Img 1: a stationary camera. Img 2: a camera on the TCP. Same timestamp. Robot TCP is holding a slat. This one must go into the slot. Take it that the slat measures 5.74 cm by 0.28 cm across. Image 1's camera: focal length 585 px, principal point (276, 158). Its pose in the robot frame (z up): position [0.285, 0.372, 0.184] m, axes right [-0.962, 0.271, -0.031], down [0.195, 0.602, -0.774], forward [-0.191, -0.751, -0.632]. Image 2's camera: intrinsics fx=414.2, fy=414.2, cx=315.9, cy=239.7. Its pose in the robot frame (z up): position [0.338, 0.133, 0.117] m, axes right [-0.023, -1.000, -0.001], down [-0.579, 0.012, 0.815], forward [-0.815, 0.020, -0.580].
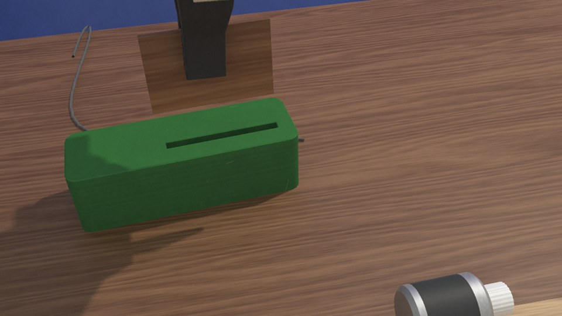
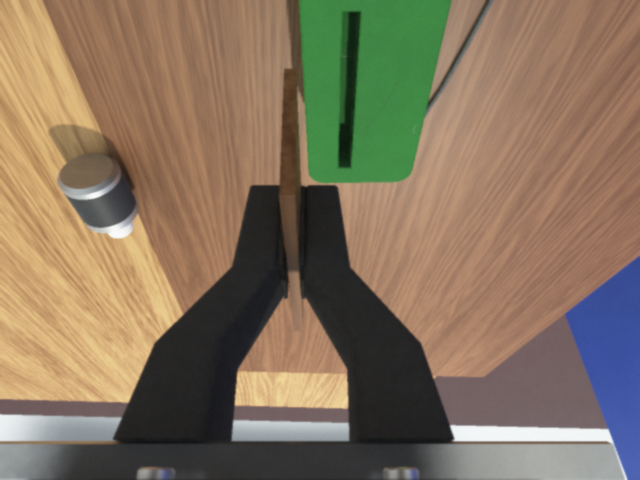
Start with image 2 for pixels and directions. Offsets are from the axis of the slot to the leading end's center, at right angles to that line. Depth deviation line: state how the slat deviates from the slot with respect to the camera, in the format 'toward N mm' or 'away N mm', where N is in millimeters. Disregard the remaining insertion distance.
toward 4.6 mm

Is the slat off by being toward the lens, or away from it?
Toward the lens, 4.6 mm.

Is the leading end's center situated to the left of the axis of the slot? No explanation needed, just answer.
Yes

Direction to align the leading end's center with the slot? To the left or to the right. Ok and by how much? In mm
Right, 16.2 mm

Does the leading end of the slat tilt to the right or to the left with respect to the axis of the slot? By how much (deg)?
Left, 1°

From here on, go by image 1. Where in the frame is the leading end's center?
(214, 102)

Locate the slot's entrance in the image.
(222, 134)

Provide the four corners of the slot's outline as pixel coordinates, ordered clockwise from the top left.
(165, 142), (275, 121), (278, 127), (166, 148)

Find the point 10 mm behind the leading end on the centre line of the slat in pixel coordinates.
(211, 84)

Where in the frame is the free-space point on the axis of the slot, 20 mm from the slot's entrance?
(219, 103)

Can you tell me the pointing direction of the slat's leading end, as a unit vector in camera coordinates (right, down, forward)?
[0.04, 0.79, 0.61]

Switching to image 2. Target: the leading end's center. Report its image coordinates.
(295, 161)

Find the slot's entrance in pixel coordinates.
(347, 103)

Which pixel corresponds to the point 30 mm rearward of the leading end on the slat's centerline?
(294, 249)

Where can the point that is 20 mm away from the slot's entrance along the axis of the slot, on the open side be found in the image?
(350, 144)

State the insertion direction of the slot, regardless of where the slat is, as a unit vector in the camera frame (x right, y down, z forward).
[0.00, -0.81, 0.58]

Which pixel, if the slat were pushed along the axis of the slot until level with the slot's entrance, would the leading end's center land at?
(298, 92)

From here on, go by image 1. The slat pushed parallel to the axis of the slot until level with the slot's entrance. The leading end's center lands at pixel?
(220, 154)

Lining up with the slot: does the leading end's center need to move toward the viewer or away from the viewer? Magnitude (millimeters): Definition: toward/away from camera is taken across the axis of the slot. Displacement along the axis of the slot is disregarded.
Away, 16.7 mm

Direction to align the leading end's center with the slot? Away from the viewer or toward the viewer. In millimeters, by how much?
Away, 16.7 mm
